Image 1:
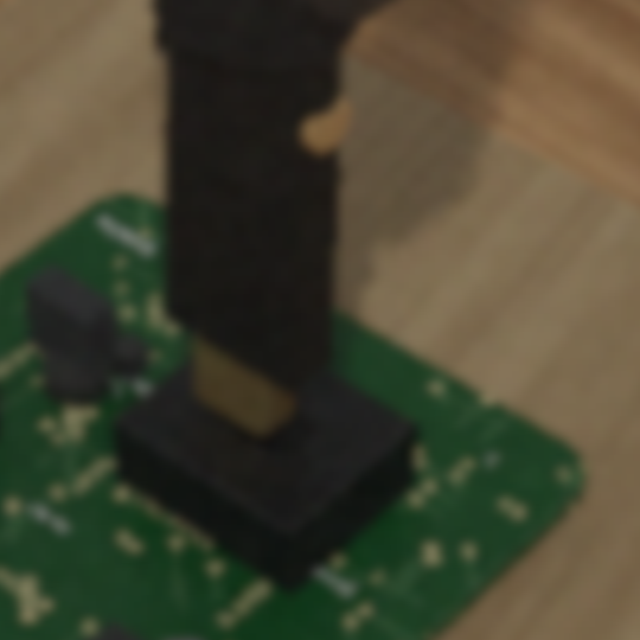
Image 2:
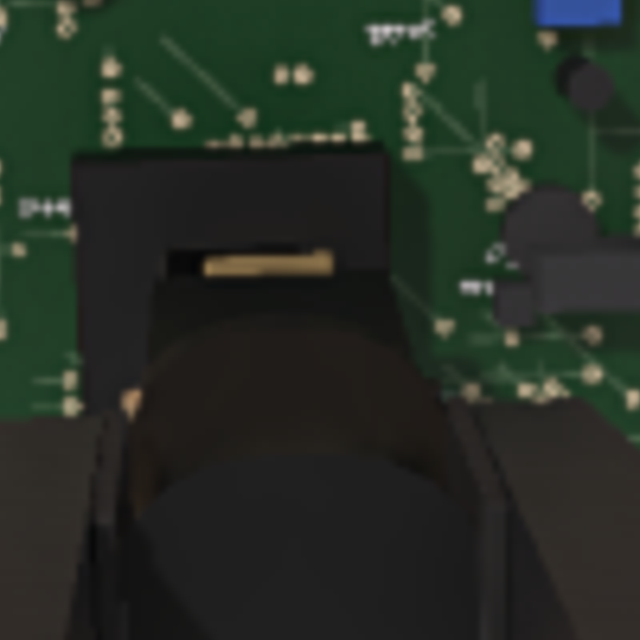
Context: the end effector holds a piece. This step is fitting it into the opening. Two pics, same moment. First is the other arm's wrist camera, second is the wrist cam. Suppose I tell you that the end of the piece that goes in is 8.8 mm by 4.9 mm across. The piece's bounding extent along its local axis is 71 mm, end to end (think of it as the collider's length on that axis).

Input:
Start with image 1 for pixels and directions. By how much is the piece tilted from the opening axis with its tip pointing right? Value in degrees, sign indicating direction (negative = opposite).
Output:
-2
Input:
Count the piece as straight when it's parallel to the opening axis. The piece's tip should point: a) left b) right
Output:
b
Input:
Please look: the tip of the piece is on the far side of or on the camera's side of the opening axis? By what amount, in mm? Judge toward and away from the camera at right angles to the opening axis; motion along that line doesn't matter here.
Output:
far side, 2 mm
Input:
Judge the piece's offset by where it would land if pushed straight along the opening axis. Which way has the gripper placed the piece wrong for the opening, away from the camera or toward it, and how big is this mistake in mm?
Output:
Away from the camera, 2 mm.
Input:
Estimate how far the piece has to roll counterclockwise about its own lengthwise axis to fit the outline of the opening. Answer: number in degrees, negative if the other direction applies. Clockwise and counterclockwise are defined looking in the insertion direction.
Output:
0
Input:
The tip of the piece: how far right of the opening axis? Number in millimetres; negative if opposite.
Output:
-2
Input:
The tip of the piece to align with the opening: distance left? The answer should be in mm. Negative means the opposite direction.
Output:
-2
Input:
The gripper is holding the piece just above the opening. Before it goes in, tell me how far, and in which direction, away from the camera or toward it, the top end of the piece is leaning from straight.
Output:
2 degrees, away from the camera
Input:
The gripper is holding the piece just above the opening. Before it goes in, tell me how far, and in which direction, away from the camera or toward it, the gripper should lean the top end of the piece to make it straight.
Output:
2 degrees, toward the camera
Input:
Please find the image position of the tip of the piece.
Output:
[244, 404]
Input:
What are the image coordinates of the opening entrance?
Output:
[264, 418]
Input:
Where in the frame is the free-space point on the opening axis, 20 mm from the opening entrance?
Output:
[260, 262]
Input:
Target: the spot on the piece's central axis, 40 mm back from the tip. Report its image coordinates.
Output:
[253, 61]
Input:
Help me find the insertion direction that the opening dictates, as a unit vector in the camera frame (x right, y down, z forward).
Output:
[0.00, 0.80, 0.60]
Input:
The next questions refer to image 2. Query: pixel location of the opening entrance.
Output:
[233, 289]
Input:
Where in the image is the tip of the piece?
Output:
[269, 289]
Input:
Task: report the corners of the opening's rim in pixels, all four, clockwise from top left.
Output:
[164, 252], [300, 247], [303, 326], [167, 331]
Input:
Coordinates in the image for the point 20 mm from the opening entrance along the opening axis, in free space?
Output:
[236, 339]
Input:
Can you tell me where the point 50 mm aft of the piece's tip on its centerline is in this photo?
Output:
[289, 489]
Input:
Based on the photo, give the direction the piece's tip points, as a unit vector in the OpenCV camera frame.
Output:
[-0.01, -0.26, 0.96]
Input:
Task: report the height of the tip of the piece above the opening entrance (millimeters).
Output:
0 mm
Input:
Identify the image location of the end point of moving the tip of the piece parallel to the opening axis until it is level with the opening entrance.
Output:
[269, 288]
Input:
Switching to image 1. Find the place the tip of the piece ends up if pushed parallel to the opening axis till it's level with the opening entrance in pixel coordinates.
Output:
[244, 406]
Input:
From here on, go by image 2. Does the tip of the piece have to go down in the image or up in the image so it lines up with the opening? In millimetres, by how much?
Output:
0 mm
